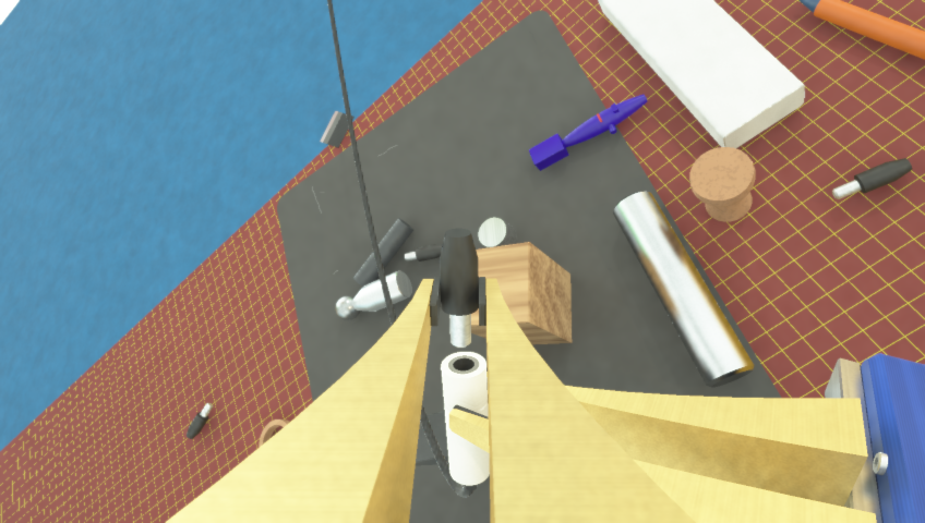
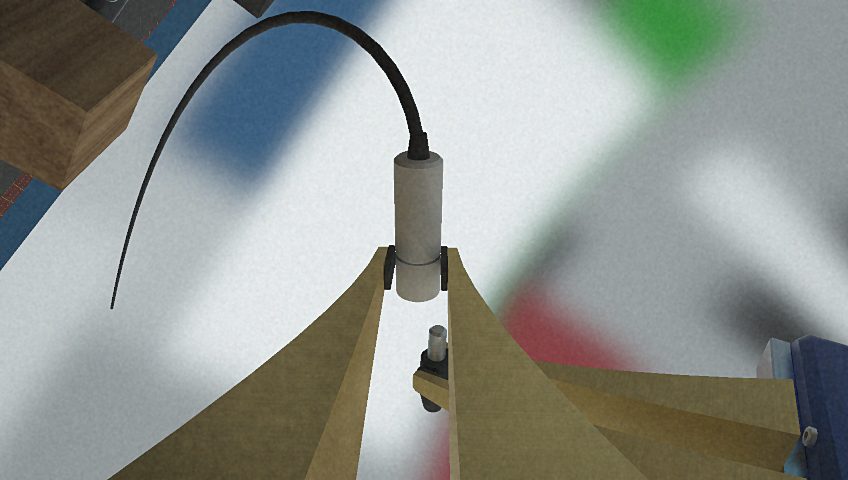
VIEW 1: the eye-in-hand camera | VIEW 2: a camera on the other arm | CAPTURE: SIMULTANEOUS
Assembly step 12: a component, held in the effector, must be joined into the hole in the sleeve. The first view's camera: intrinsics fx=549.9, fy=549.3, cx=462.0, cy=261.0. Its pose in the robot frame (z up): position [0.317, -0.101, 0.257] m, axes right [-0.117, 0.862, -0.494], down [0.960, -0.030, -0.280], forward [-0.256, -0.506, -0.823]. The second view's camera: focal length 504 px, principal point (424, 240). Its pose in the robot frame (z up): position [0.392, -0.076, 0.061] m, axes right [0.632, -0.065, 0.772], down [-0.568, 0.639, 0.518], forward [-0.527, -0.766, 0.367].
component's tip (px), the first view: (461, 343)
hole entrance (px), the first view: (463, 364)
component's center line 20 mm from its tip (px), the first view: (459, 274)
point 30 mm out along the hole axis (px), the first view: (457, 269)
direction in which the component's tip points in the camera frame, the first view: [0.02, 0.92, 0.40]
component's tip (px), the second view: (438, 328)
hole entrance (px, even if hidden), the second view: (417, 289)
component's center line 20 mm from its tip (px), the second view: (434, 379)
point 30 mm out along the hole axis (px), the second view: (417, 367)
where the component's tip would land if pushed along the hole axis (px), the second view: (439, 296)
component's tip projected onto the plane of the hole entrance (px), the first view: (463, 379)
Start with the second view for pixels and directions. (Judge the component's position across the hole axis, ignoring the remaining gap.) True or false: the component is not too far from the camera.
True
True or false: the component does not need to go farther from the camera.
False
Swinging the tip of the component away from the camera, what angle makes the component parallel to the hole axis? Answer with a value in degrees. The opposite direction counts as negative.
-1
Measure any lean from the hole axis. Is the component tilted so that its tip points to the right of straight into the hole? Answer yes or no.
yes
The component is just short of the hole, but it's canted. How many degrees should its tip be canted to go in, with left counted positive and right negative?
+2°
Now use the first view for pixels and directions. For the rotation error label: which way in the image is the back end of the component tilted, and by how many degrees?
Right, 2°
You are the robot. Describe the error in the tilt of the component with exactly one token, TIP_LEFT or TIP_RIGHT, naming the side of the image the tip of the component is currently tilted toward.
TIP_LEFT
